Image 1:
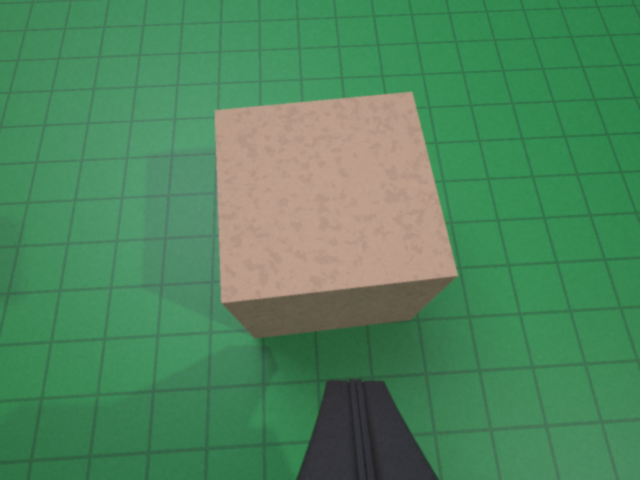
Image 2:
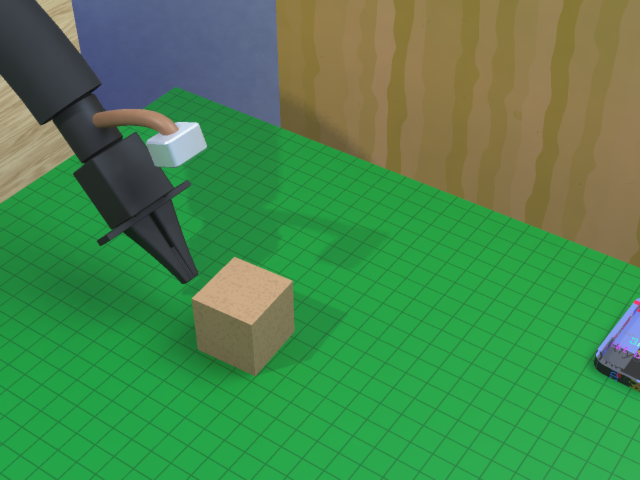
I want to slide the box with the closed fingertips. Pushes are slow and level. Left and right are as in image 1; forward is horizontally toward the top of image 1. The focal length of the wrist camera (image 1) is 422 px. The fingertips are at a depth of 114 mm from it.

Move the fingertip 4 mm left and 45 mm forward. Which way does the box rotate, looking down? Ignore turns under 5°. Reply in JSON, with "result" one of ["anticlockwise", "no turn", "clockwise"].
{"result": "no turn"}

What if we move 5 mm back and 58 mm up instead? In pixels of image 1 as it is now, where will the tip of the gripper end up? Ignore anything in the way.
[389, 415]

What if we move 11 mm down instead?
[351, 393]

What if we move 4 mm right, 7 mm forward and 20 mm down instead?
[360, 370]
